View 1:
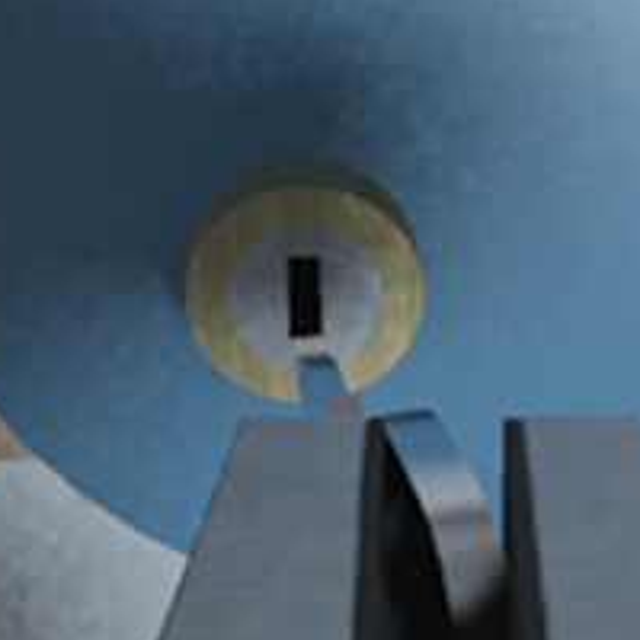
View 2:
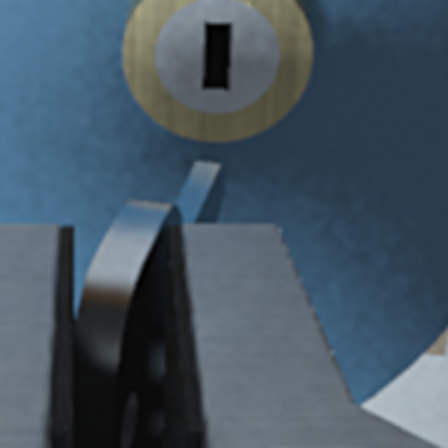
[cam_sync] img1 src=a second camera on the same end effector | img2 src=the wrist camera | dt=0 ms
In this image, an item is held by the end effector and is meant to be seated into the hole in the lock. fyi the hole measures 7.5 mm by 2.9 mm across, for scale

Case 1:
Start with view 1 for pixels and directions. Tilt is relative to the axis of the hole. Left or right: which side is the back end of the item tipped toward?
Right
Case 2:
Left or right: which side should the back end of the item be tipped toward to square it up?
Left
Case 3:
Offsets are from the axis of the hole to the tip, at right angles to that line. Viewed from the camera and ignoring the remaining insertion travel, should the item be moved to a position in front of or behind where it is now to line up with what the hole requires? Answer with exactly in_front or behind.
behind
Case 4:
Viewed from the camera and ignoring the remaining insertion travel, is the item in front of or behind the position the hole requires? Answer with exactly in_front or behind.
in_front
